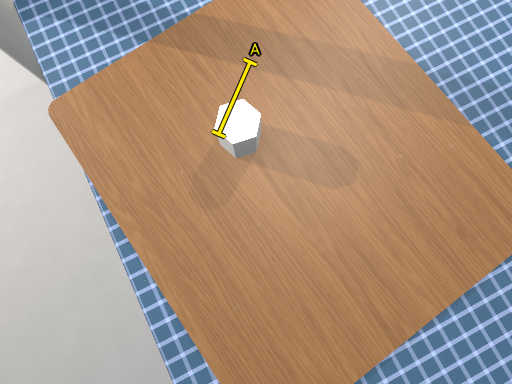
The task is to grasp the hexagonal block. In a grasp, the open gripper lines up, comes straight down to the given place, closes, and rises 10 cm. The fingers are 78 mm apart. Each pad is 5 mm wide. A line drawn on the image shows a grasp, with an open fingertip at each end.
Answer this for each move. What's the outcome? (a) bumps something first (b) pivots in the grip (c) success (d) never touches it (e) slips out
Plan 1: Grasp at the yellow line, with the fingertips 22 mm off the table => a
